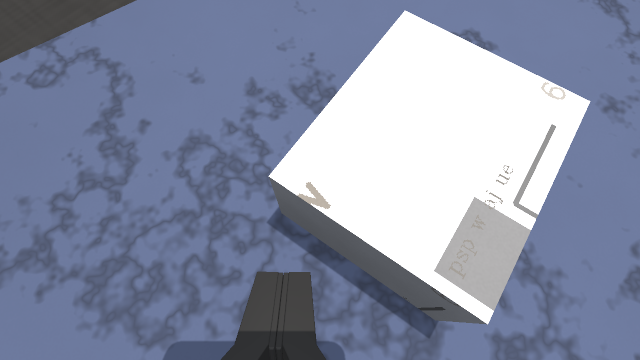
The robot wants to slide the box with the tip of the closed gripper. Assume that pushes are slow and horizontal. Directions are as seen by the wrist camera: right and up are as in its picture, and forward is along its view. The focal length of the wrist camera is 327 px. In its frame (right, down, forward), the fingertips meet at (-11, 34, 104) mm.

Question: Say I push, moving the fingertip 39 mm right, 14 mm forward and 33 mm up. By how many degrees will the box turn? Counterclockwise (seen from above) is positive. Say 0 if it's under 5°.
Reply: 0
